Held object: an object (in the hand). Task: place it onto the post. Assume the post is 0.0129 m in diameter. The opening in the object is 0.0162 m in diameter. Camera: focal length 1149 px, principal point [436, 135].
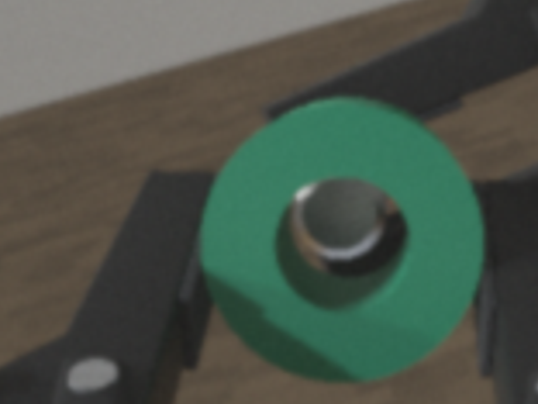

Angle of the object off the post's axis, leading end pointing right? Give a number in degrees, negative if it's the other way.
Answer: -2
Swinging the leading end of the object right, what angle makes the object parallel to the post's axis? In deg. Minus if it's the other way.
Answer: 2
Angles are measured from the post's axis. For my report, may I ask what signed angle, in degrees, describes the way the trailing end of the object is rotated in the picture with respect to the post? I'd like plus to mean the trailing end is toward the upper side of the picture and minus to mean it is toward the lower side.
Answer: +2°
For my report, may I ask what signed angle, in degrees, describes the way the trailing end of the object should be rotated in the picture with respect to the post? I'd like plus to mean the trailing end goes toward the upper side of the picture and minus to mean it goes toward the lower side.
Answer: -2°
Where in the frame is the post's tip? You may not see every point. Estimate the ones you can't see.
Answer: [339, 214]
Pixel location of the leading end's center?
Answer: [349, 219]
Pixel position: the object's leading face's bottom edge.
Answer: [350, 339]
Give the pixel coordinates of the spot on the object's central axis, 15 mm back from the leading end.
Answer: [345, 236]
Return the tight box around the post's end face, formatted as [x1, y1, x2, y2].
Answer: [302, 178, 375, 250]
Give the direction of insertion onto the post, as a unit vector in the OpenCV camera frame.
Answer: [-0.01, -0.11, 0.99]
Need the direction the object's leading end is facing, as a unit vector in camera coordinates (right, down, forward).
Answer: [-0.04, -0.06, 1.00]
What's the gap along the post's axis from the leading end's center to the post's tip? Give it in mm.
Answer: Can't tell exactly from nearly end-on: probably 0 to 9 mm. A look from the side would settle it.
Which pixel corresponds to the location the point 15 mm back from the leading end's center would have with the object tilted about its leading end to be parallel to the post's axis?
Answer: [342, 241]
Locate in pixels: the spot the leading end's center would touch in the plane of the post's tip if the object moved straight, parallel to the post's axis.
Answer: [350, 216]
